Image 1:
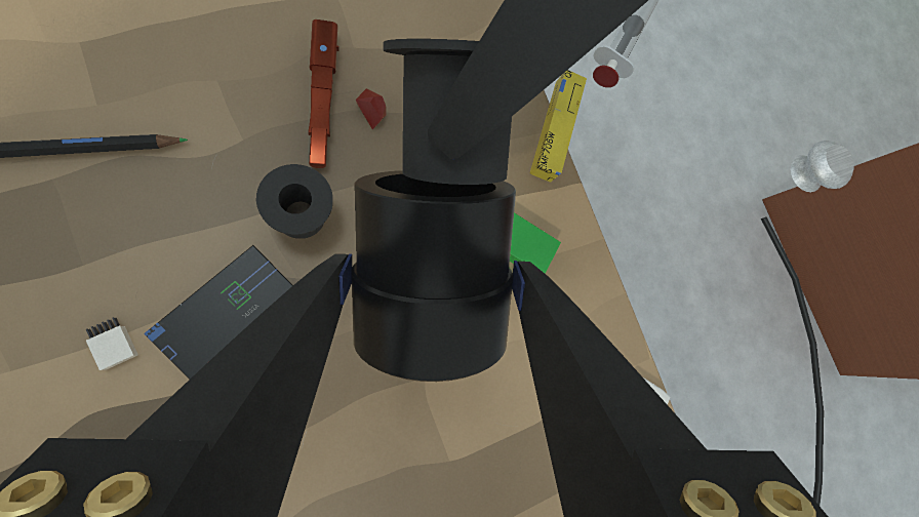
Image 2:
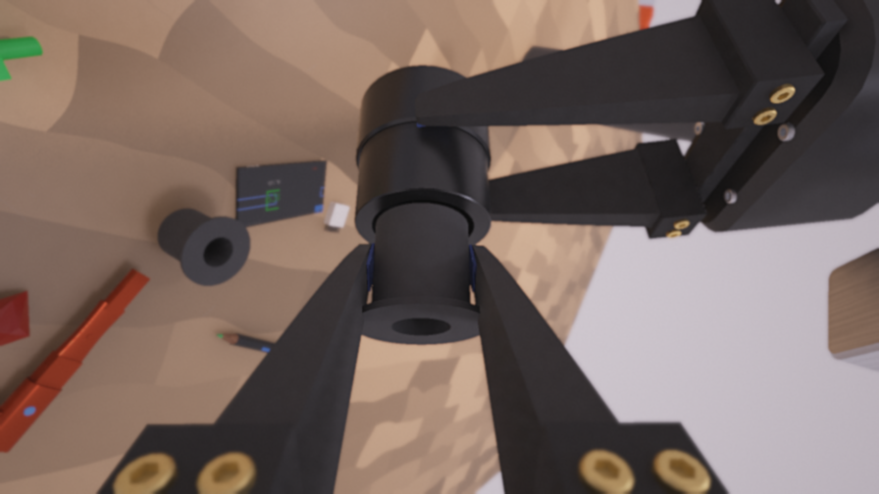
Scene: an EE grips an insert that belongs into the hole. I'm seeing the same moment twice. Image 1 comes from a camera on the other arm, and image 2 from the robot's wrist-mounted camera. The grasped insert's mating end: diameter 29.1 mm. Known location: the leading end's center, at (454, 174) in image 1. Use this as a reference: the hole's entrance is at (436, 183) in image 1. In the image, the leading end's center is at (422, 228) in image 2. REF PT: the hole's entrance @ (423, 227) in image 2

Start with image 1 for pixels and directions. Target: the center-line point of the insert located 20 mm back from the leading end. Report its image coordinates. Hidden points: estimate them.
(458, 98)
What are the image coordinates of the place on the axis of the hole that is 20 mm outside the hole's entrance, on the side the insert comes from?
(438, 109)
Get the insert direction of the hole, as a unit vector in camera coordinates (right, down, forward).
[-0.05, 0.94, 0.34]
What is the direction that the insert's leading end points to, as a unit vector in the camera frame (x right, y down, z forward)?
[-0.05, 0.94, 0.34]
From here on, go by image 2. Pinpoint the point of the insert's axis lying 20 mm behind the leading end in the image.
(421, 286)
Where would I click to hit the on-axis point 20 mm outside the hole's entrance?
(422, 283)
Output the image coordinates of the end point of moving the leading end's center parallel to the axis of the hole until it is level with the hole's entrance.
(422, 220)
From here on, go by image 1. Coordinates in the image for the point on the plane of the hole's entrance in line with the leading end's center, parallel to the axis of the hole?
(454, 184)
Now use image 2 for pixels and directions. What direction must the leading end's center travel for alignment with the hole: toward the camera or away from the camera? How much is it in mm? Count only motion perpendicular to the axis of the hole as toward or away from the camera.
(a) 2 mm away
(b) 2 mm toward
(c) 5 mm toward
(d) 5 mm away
d
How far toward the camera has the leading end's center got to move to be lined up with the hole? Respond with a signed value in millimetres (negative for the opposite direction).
-5
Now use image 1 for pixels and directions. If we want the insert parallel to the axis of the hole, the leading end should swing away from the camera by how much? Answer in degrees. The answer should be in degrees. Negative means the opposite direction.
0
